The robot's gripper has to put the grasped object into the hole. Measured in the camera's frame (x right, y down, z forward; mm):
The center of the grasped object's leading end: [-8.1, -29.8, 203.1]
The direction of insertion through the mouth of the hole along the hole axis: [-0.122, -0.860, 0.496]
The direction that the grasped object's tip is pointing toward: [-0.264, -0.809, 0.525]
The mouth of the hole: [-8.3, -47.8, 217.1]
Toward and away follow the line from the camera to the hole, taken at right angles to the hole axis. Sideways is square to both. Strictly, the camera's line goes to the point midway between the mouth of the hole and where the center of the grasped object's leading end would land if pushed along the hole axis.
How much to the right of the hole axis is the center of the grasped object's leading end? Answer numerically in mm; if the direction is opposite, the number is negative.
-2.4
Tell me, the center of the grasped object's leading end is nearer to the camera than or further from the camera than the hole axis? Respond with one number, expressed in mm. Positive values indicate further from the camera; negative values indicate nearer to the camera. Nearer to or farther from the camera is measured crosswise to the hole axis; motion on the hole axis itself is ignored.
-3.2
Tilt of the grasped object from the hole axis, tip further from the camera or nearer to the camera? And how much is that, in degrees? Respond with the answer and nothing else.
2° further
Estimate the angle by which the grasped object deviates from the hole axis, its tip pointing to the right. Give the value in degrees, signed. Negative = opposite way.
-8
